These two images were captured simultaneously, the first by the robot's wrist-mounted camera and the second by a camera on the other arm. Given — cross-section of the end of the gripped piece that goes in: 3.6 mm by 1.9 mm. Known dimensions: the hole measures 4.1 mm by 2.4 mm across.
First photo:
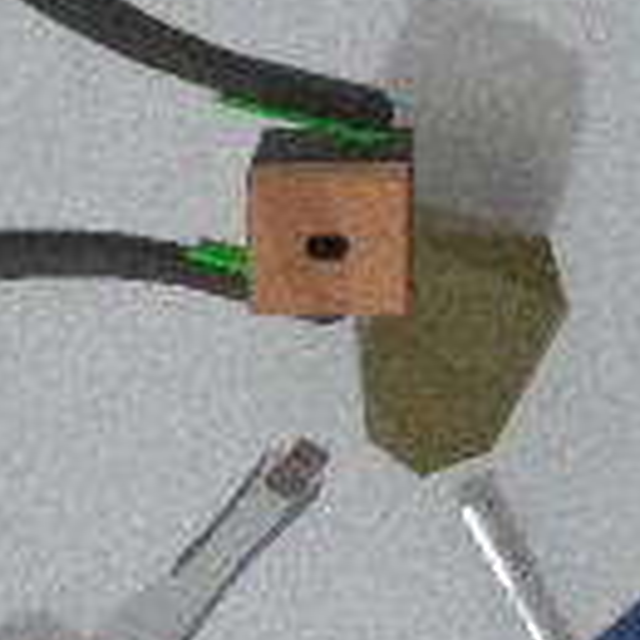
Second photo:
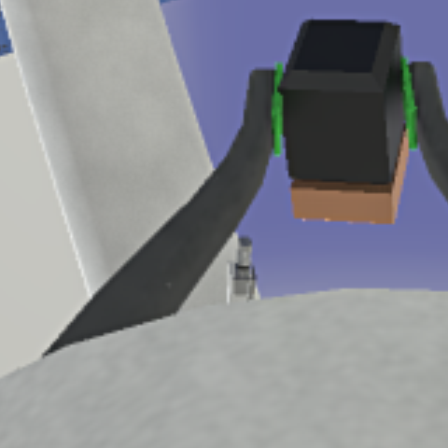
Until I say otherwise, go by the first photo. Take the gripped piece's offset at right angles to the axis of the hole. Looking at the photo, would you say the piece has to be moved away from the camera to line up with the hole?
No
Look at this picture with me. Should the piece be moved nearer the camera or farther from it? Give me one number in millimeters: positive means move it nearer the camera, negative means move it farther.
+16.9 mm
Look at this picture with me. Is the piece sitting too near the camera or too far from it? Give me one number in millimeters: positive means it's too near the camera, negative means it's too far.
-16.9 mm
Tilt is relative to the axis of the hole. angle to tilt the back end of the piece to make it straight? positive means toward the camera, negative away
+11°
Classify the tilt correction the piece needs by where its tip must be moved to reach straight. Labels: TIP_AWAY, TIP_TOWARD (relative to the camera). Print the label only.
TIP_AWAY
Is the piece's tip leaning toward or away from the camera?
It's leaning toward the camera.
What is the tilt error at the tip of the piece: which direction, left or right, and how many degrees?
Right, 18°
